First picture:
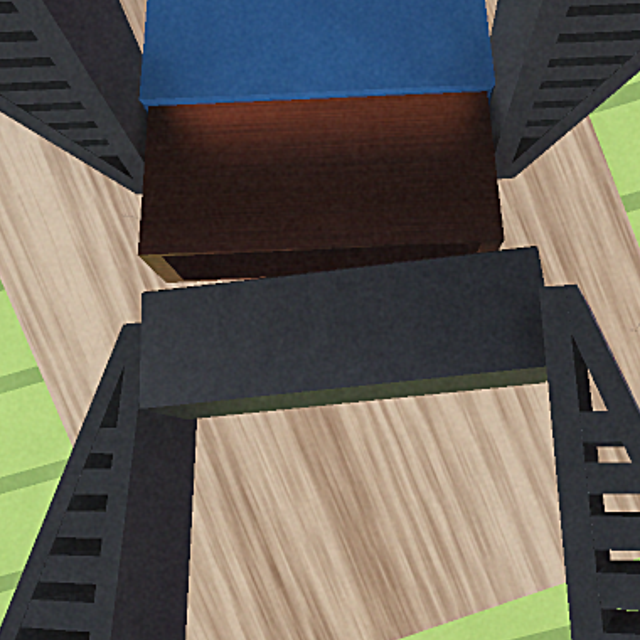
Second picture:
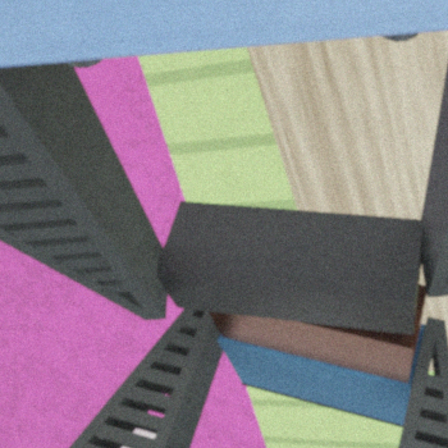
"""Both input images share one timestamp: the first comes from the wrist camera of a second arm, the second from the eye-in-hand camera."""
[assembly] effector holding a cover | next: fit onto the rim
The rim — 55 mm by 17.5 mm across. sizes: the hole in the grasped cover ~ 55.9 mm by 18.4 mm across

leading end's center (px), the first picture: [345, 285]
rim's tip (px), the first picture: [324, 262]
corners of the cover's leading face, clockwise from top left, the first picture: [141, 291], [537, 244], [527, 279], [187, 318]
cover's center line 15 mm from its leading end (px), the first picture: [353, 383]
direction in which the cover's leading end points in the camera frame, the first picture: [-0.08, -0.91, 0.40]
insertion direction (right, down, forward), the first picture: [-0.04, -0.92, 0.39]
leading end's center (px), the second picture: [299, 283]
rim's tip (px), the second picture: [313, 292]
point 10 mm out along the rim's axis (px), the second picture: [309, 273]
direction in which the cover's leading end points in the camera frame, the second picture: [0.12, 0.50, 0.86]
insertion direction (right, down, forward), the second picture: [0.07, 0.49, 0.87]
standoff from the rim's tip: 3.8 mm
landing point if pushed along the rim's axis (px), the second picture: [300, 290]
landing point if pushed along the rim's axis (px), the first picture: [344, 261]
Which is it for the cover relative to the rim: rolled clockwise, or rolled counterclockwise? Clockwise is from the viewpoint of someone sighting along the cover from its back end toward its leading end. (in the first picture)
counterclockwise
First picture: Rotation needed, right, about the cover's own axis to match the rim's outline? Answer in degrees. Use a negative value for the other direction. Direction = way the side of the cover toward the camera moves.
+6
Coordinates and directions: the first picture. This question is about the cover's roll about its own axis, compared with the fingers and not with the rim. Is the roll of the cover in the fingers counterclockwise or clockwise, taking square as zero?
clockwise
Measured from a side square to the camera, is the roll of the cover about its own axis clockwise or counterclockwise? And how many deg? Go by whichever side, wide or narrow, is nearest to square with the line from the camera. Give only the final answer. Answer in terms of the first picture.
counterclockwise, 7°
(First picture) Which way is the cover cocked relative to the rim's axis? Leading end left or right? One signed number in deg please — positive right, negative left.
-3
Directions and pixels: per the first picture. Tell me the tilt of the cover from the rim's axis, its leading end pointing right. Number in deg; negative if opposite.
-3
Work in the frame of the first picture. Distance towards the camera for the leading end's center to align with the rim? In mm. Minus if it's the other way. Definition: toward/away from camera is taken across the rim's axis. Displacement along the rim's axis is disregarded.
-0.4
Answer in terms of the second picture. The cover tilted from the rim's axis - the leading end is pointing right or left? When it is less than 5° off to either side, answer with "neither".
neither
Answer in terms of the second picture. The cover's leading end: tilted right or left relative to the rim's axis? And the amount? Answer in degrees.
right, 3°
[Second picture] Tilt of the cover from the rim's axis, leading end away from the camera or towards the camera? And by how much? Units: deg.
towards, 1°
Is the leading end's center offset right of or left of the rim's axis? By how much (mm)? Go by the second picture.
left, 3.0 mm
